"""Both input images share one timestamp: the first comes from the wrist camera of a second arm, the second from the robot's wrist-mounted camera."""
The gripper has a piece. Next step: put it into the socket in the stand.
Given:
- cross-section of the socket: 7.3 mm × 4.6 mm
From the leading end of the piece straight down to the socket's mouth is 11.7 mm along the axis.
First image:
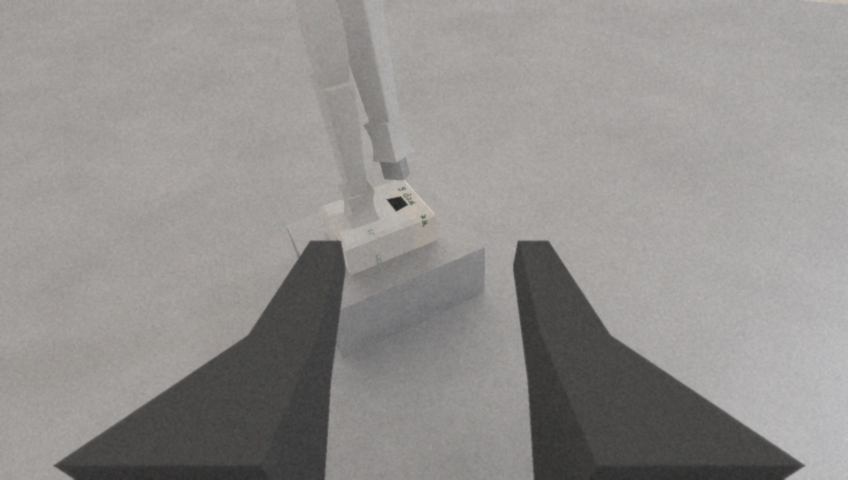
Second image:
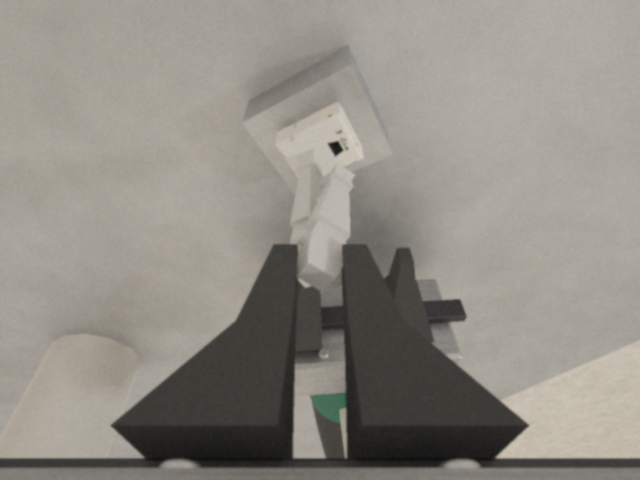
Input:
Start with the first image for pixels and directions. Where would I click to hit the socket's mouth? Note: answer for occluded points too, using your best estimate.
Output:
(397, 202)
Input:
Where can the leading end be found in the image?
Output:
(398, 177)
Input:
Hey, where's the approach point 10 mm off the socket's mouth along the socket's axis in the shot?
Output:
(394, 175)
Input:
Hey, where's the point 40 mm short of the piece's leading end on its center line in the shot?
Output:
(361, 24)
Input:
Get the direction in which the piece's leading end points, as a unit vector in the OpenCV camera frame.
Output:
[0.20, 0.87, 0.46]
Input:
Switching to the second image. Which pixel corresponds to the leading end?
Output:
(341, 171)
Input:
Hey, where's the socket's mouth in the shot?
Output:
(336, 147)
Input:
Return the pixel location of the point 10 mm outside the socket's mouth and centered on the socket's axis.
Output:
(337, 161)
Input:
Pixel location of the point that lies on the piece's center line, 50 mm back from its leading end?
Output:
(325, 236)
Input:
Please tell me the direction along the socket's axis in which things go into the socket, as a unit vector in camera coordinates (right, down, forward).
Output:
[0.00, -0.71, 0.71]
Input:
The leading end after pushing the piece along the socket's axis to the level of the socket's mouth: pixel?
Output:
(340, 154)
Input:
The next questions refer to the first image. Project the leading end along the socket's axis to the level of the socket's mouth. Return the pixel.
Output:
(402, 209)
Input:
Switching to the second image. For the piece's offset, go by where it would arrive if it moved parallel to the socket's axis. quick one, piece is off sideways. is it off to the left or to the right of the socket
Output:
to the right
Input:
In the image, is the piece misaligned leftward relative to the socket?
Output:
No
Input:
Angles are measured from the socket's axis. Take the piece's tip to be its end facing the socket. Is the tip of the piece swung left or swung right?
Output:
It's swung right.
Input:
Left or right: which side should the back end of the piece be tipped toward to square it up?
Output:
Right
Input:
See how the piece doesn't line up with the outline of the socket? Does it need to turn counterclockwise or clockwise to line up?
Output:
clockwise
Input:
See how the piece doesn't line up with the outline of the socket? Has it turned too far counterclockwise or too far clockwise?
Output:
counterclockwise
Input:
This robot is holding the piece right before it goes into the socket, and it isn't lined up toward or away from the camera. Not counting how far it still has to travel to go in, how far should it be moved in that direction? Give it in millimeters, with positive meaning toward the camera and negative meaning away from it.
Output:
+3 mm
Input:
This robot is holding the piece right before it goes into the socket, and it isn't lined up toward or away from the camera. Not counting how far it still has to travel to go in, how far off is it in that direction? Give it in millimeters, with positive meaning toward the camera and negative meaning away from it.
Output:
-3 mm
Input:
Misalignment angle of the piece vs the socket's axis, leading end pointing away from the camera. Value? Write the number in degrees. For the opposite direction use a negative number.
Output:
14
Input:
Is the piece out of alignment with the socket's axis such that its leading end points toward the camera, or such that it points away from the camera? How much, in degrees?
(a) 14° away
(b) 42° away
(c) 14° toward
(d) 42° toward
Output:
a
